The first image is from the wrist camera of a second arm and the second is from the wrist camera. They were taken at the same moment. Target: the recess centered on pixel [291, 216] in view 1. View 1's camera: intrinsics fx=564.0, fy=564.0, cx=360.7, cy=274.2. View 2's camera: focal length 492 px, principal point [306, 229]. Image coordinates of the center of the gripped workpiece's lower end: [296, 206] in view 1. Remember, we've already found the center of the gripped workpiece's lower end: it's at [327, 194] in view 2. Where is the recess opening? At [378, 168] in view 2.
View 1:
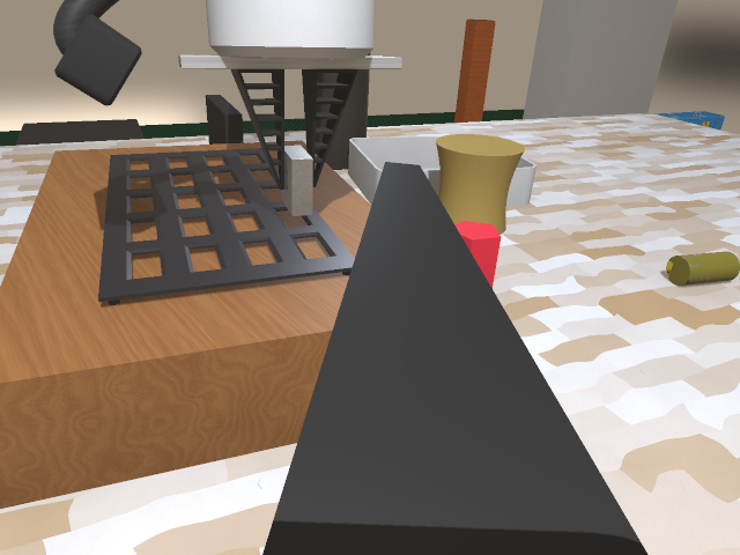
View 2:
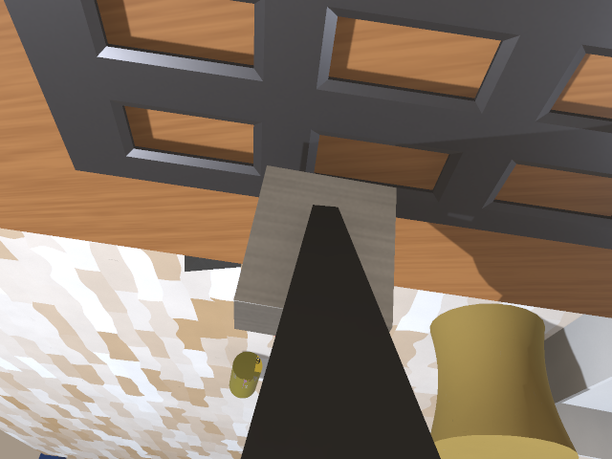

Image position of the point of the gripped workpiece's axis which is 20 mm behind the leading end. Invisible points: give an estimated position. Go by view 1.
[296, 172]

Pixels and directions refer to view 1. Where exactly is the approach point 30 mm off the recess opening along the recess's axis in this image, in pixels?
[291, 166]

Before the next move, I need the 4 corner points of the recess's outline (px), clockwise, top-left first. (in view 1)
[275, 208], [296, 207], [309, 223], [286, 226]

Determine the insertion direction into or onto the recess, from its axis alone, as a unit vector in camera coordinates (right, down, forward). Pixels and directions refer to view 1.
[-0.05, 0.89, 0.45]

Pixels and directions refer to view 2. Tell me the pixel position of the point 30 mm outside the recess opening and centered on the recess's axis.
[374, 281]

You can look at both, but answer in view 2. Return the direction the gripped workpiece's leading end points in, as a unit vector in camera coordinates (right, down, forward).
[0.13, -0.79, 0.59]

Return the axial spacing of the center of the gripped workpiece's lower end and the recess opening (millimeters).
9.7

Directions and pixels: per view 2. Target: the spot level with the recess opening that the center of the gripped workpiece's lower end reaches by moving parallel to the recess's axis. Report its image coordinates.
[331, 161]

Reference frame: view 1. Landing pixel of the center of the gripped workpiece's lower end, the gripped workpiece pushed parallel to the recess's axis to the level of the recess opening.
[296, 222]

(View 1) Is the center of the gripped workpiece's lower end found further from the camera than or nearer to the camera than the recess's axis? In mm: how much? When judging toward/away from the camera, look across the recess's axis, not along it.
10.4 mm nearer

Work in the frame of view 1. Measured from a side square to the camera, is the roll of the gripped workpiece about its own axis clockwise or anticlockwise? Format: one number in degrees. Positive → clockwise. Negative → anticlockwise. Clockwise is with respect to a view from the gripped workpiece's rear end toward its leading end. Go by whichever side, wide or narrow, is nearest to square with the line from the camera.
-13

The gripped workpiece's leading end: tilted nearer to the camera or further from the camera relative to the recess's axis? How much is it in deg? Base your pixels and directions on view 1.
1° further

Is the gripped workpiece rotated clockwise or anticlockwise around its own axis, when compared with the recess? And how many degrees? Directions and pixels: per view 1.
1° clockwise

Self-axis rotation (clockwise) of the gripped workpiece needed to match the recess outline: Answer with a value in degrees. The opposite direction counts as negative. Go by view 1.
-1
